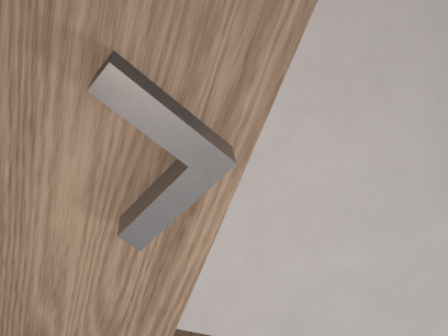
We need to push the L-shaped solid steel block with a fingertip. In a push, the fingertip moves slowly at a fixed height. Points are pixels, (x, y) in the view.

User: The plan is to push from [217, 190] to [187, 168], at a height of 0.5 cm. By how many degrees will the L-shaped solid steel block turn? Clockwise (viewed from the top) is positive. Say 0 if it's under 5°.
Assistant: 0
